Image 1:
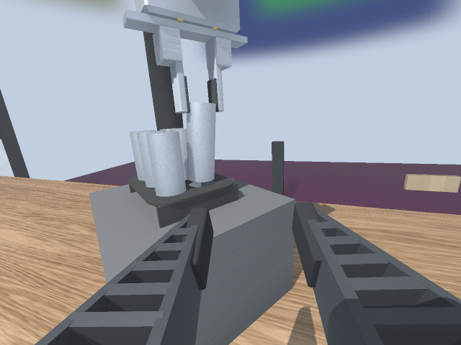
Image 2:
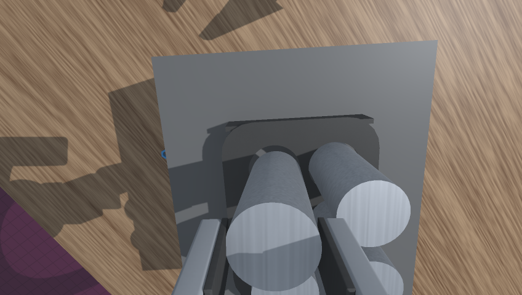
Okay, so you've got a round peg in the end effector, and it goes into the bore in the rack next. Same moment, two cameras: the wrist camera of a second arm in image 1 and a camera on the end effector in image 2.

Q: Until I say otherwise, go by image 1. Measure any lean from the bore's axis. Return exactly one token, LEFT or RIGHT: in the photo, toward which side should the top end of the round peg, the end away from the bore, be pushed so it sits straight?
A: LEFT
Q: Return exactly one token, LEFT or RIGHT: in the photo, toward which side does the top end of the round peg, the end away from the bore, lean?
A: RIGHT
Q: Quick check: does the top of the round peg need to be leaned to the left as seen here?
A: Yes.
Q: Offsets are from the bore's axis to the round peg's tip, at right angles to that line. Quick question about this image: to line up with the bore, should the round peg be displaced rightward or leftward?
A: It should be displaced rightward.
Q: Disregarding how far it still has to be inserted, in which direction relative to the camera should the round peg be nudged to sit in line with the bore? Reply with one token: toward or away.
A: toward
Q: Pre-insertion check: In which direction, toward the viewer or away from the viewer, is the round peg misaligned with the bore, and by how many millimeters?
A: Away from the viewer, 1 mm
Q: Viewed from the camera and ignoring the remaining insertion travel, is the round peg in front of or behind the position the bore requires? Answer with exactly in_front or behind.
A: behind
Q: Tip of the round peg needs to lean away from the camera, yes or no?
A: No
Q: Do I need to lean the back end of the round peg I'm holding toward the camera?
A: No.
